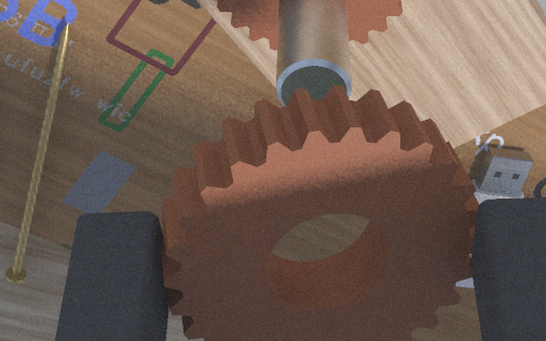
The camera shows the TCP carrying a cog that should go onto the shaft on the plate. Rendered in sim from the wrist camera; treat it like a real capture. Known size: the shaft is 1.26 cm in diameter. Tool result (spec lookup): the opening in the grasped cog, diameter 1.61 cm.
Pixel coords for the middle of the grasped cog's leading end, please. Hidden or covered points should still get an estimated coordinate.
(314, 216)
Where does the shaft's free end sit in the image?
(313, 92)
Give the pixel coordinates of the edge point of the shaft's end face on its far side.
(314, 117)
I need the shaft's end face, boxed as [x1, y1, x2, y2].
[280, 65, 346, 117]
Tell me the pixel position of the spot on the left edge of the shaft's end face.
(280, 92)
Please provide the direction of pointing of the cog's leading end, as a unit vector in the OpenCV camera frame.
[-0.20, -0.48, 0.85]
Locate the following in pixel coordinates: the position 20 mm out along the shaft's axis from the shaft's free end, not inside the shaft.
(315, 177)
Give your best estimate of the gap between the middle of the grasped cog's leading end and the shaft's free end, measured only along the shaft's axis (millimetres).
32.3 mm
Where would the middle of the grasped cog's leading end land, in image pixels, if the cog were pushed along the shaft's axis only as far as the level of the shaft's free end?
(311, 70)
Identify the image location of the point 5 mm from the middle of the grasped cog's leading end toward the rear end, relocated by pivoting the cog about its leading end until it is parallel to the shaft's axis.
(314, 244)
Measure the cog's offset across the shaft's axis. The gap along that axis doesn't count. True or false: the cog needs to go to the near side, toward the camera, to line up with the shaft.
False
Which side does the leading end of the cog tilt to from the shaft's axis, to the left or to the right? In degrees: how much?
Left, 11 degrees
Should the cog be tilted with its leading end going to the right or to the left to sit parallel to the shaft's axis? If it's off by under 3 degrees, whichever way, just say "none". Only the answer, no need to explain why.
Right
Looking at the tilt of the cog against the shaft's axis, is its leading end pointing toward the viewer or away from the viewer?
Away
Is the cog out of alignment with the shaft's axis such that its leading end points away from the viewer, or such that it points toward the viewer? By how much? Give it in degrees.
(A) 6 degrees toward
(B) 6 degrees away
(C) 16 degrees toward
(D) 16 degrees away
B
